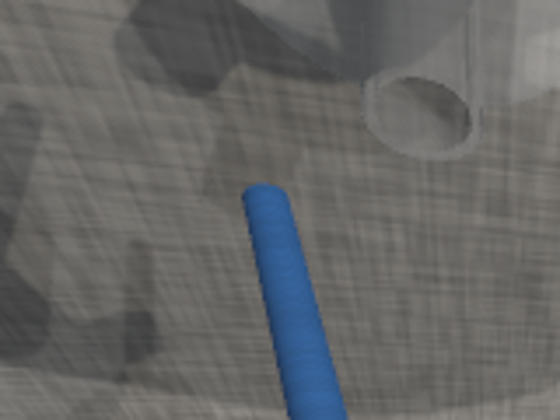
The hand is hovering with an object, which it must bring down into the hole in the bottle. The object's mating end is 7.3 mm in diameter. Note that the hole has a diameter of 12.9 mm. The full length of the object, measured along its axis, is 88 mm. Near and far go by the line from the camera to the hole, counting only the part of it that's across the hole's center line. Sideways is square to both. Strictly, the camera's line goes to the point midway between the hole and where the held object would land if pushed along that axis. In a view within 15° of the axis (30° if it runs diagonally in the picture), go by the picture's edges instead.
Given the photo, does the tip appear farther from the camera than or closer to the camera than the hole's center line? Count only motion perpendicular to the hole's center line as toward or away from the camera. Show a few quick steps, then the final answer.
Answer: Tip at (265, 198), hole at (424, 116)
Gap along the axis ≈ 9.7 mm
Pushed straight in, it lands at (268, 145)
Its miss has a component of 63.2 px farther from the camera
Scale that way ≈ 5.35 px/mm
Offset = 63.2 / 5.35 = 11.8 mm
Final answer: Farther

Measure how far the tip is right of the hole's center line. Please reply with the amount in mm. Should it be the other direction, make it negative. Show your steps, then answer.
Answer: Tip at (265, 198), hole at (424, 116)
Gap along the axis ≈ 9.7 mm
Pushed straight in, it lands at (268, 145)
Its miss has a component of 157.4 px left
Scale that way ≈ 7.93 px/mm
Offset = 157.4 / 7.93 = 19.8 mm
Final answer: -19.8

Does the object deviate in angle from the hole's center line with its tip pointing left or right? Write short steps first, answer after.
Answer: Tip at (265, 198)
30 mm back along its center line: (310, 386)
If it were straight, that would be at (254, 382)
The difference has a component of 56.2 px right
At about 8.71 px/mm, that's 56.2 / 8.71 = 6.5 mm
Its tail end leans asin(6.5 / 30) = 13° that way, so its tip points left
Final answer: Left
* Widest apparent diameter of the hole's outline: 100 px
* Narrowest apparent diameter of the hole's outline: 69 px
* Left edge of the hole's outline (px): (374, 104)
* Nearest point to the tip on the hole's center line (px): (424, 169)
